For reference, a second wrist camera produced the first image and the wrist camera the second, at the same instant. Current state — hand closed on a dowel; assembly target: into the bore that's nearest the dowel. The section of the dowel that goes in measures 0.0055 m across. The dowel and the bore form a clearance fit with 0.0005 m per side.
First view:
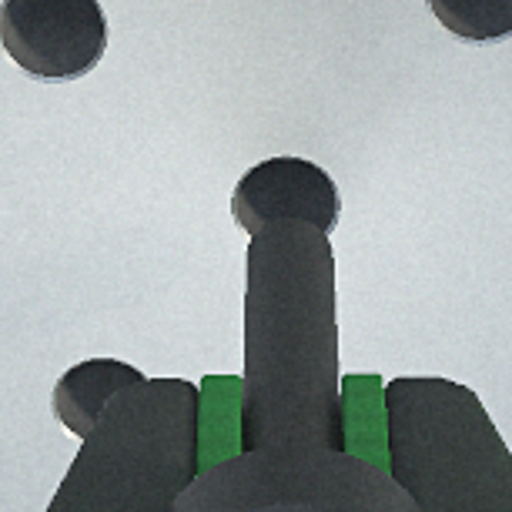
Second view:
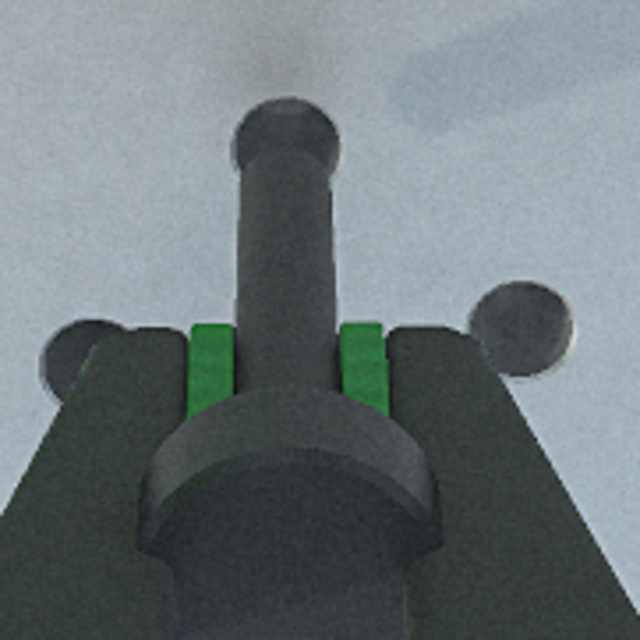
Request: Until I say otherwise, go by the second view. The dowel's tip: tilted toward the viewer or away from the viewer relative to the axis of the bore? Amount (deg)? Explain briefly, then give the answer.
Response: If it were straight, the dowel would be seen about 22° from end-on
It's seen about 24° from end-on
Its rear end leans 24 - 22 = 2° away from the viewer, so its tip points toward the viewer
Answer: Toward, 2°

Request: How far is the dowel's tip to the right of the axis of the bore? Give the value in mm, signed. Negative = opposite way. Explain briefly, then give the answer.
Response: Tip at [284, 185], bore at [287, 150]
Gap along the axis ≈ 6.4 mm
Pushed straight in, it lands at [284, 146]
Its miss has a component of 3.3 px to the left
Scale that way ≈ 16.17 px/mm
Offset = 3.3 / 16.17 = 0.2 mm
Answer: -0.2

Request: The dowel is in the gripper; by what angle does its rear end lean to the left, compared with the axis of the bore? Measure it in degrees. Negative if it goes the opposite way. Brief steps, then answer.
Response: Tip at [284, 185]
30 mm back along its center line: [288, 432]
If it were straight, that would be at [287, 412]
The difference has a component of 0.0 px to the right
At about 19.95 px/mm, that's 0.0 / 19.95 = 0.0 mm
Its rear end leans asin(0.0 / 30) = 0° that way
Answer: 0

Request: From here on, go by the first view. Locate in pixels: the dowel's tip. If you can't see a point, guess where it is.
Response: [289, 254]

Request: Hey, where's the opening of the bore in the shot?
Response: [285, 206]

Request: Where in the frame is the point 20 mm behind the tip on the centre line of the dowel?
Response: [291, 400]

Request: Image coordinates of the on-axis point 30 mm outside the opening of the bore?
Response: [288, 440]

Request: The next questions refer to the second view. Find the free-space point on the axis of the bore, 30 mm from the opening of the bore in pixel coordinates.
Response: [291, 361]

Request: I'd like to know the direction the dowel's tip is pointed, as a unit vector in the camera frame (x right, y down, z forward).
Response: [0.00, -0.41, 0.91]

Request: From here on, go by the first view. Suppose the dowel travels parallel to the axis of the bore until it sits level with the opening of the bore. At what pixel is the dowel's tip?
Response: [289, 210]
